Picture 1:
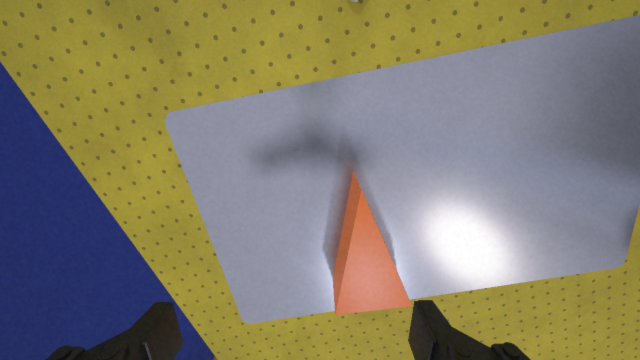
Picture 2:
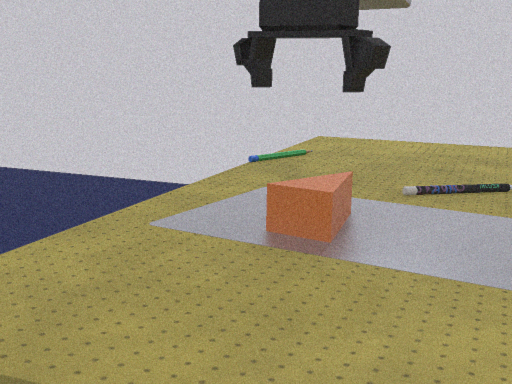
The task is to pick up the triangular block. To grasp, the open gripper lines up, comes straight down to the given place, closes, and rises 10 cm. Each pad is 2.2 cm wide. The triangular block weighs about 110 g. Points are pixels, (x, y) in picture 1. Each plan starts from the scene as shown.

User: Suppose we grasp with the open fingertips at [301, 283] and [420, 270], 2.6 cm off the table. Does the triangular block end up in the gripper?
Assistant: Yes.

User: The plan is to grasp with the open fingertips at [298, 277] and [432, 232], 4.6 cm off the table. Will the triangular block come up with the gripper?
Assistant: No

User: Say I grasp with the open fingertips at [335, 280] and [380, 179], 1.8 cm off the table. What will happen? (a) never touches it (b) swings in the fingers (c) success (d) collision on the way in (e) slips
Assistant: d

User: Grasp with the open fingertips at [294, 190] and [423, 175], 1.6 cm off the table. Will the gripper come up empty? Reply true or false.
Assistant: false

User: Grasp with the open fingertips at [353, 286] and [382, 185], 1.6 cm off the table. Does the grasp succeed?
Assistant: No

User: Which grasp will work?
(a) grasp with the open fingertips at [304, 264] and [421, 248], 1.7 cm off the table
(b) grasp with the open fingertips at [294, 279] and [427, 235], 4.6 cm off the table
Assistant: (a)
